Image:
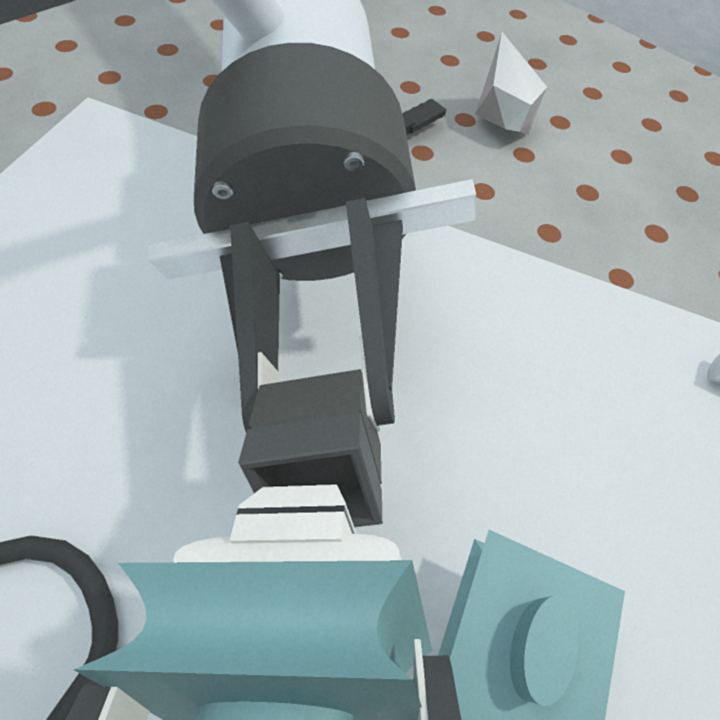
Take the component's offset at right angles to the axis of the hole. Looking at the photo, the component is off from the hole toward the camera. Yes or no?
Yes
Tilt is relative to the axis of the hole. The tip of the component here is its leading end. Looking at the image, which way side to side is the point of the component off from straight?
Right
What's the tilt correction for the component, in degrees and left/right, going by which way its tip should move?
2° left
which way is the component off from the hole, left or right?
left
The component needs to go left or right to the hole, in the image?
Right
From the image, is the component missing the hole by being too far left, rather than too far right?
Yes
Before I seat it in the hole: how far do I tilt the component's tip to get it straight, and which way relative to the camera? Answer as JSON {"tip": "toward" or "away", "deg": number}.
{"tip": "away", "deg": 8}
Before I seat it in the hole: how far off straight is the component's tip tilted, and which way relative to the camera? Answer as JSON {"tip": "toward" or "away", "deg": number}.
{"tip": "toward", "deg": 8}
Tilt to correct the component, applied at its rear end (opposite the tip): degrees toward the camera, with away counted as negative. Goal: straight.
8°
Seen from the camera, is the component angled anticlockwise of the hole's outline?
No
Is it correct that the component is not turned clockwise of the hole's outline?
No
